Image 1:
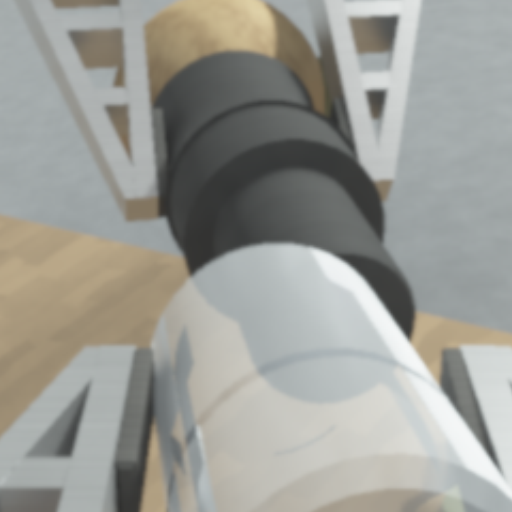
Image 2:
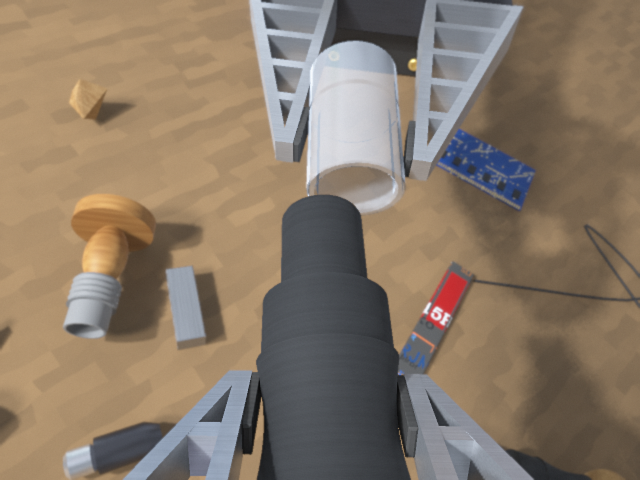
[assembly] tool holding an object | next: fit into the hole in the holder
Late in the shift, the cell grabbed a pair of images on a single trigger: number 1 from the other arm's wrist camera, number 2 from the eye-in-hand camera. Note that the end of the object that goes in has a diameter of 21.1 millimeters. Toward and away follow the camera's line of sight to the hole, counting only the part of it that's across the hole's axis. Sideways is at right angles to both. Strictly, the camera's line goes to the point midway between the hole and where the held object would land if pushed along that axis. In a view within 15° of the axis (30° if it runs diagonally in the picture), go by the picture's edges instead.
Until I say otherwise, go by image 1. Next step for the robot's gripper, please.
Swing the object's tail end 7° away from the viewer, pivoting on its leading end. Shift the object 8.1 mm to the left and 4.5 mm toward the viewer. Then push it straight in.
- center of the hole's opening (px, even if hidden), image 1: (270, 359)
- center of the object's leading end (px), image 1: (335, 330)
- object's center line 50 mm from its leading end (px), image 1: (252, 170)
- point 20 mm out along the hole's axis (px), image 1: (244, 290)
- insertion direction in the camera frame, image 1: [0.16, 0.15, -0.98]
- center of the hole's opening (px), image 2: (355, 191)
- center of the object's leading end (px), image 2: (321, 218)
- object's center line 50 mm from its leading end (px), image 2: (329, 410)
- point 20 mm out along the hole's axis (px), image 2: (357, 258)
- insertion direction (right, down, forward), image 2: [0.01, -0.88, 0.47]
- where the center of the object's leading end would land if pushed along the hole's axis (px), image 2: (321, 193)
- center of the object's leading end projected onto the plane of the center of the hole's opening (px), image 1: (351, 360)

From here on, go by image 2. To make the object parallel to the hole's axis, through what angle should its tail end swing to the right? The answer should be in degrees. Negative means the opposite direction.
-3

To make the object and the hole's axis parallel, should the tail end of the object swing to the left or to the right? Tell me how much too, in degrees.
left, 3°

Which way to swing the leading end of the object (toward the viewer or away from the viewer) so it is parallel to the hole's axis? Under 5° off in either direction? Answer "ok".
toward
